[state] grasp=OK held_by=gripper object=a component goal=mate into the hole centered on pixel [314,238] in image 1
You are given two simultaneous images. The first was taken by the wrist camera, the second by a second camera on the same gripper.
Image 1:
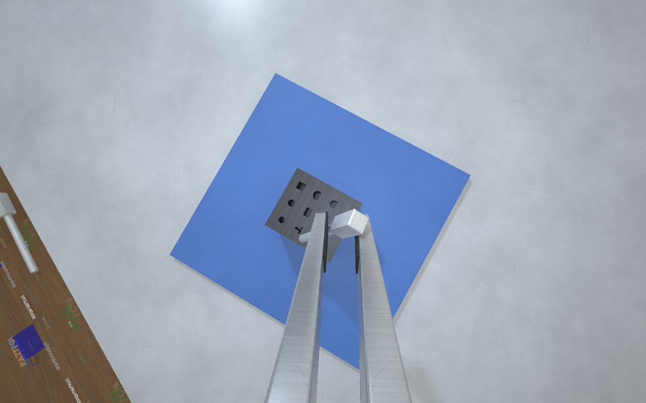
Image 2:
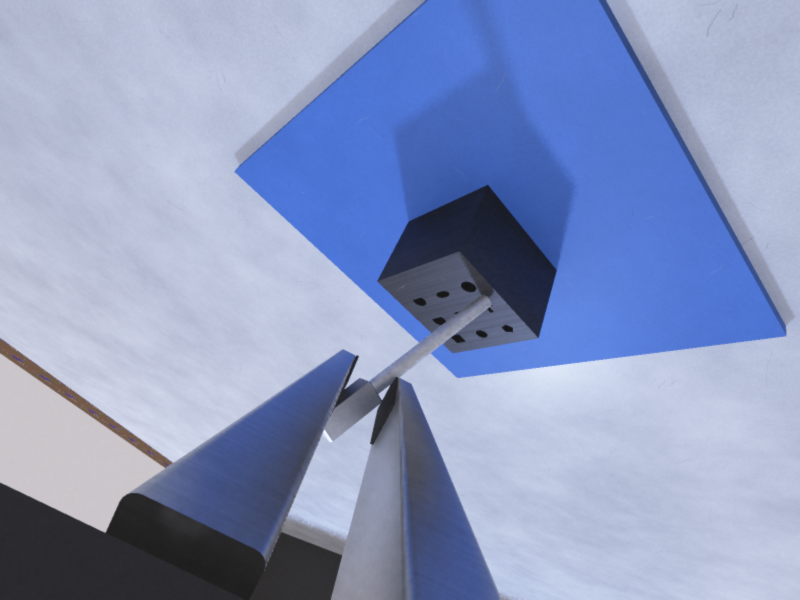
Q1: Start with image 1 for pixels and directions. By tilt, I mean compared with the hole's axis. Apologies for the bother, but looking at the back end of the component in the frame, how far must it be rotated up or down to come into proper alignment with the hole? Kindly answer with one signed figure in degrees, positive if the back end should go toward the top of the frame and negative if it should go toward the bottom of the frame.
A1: -8.4°
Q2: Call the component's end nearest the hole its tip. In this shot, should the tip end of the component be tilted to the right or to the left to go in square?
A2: It should be tilted to the right.
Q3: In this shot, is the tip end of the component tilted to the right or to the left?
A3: It's tilted to the left.
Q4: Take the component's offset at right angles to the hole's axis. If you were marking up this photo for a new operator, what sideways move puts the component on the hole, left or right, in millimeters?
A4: Right, 8 mm
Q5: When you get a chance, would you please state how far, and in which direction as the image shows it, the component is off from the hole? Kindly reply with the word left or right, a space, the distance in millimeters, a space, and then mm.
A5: left 8 mm
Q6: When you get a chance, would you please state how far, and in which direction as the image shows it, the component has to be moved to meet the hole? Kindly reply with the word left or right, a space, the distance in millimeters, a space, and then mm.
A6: right 8 mm
